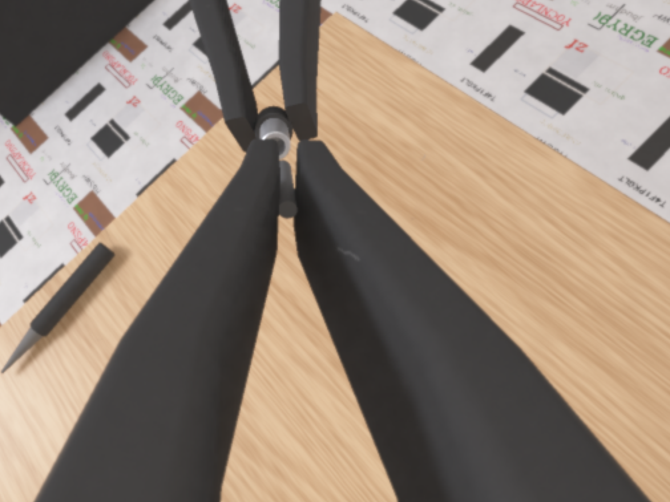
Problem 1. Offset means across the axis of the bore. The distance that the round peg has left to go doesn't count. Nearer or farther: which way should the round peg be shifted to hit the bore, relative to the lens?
Nearer
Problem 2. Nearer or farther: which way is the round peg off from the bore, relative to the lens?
Farther
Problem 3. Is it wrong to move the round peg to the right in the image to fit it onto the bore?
Yes
